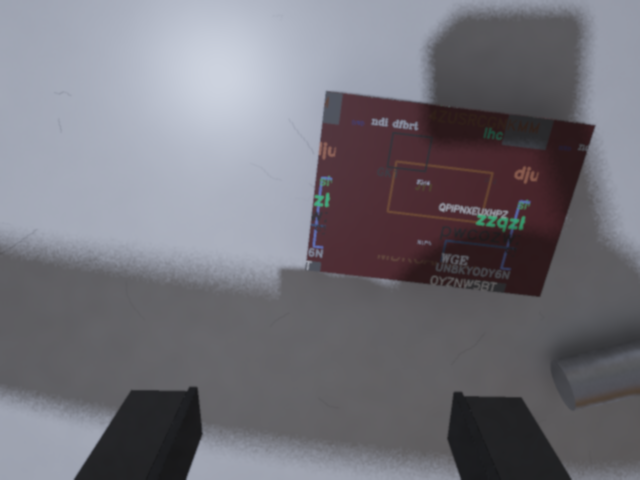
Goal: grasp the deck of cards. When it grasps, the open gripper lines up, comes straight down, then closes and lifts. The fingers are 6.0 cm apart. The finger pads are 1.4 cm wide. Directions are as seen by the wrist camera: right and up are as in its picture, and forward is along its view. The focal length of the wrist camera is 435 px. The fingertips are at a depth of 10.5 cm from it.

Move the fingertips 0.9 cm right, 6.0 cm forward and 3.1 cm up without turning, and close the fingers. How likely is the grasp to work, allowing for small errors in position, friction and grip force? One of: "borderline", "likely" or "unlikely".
unlikely

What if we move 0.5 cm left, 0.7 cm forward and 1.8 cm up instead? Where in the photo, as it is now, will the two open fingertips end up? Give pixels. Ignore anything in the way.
(188, 330) and (421, 334)

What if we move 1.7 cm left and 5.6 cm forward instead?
(195, 351) and (358, 354)

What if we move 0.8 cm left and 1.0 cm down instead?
(168, 453) and (416, 458)

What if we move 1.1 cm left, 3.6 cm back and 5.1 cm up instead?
(70, 181) and (449, 185)

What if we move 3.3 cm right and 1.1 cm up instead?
(335, 363) and (586, 368)

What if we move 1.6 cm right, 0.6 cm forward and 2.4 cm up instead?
(271, 306) and (507, 309)

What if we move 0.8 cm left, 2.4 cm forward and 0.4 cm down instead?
(195, 391) and (397, 395)

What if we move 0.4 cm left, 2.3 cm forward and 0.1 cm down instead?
(206, 382) and (411, 386)
